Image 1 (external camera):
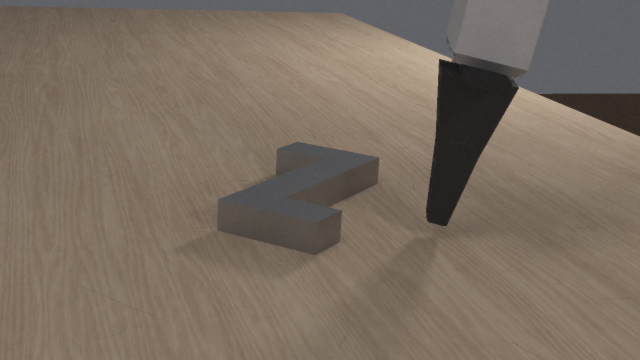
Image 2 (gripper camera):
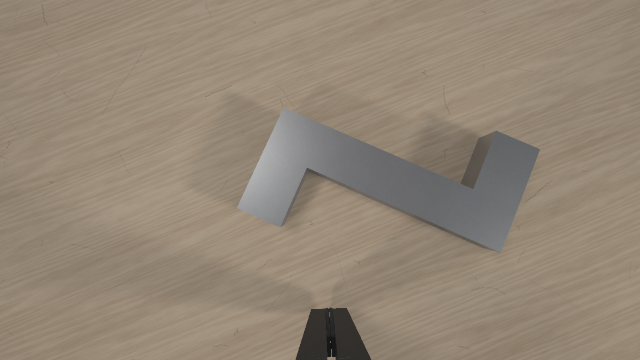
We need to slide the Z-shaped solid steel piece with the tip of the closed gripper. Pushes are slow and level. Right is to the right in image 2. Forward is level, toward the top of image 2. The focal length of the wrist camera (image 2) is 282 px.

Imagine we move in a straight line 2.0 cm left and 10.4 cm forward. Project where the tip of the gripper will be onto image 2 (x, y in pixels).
[289, 107]

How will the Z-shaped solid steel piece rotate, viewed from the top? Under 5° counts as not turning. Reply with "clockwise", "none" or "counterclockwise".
clockwise
